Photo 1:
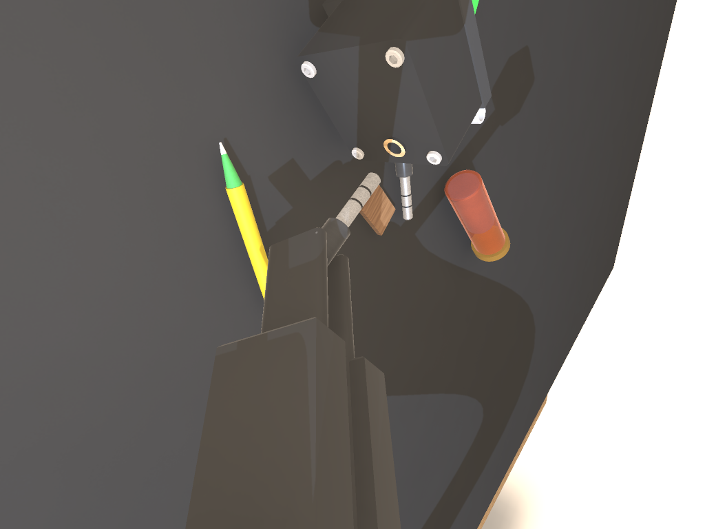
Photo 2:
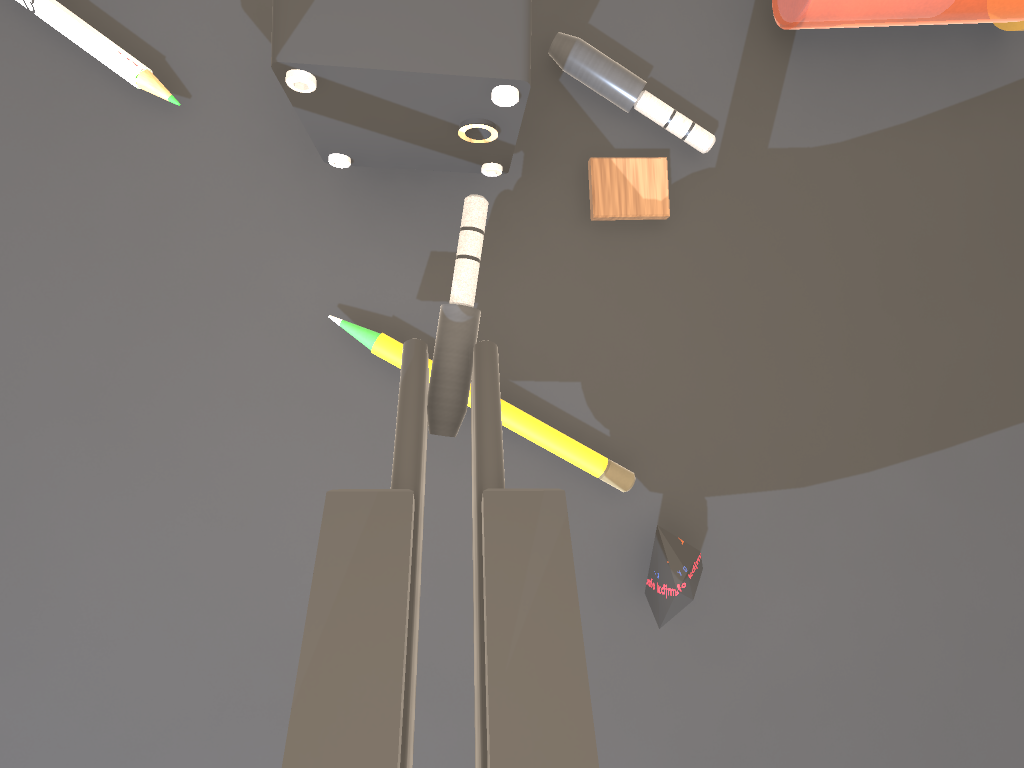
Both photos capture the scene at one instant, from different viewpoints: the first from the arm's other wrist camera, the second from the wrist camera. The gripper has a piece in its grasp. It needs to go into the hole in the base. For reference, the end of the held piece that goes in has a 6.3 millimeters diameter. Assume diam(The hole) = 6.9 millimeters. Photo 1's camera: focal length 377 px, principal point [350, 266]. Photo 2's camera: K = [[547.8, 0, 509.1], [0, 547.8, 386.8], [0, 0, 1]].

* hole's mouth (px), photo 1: [394, 148]
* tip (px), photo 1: [375, 176]
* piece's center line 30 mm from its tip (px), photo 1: [338, 227]
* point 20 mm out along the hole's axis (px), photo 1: [372, 182]
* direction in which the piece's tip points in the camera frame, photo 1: [0.51, -0.76, 0.41]
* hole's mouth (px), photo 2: [478, 133]
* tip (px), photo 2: [477, 197]
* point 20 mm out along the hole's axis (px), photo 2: [476, 209]
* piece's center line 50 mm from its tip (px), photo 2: [449, 384]
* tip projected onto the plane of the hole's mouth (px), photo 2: [478, 134]
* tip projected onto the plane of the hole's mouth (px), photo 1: [393, 148]
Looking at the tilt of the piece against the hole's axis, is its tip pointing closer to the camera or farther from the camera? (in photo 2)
farther
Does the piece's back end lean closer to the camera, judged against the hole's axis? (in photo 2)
yes
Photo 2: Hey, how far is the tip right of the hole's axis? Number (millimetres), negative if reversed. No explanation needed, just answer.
0
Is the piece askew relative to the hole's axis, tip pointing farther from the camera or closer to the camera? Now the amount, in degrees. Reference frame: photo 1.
farther, 7 degrees
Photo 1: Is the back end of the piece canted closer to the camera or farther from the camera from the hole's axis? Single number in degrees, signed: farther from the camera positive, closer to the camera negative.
-7
